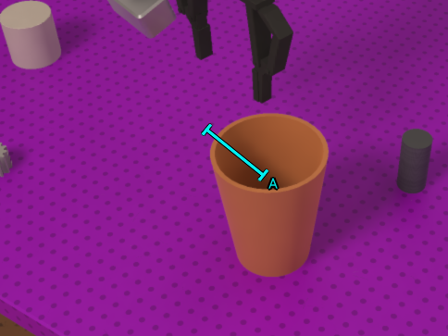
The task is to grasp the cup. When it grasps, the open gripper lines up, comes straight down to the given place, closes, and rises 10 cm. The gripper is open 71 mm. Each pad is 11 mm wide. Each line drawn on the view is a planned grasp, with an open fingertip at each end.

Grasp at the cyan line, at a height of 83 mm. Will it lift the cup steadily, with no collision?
Yes
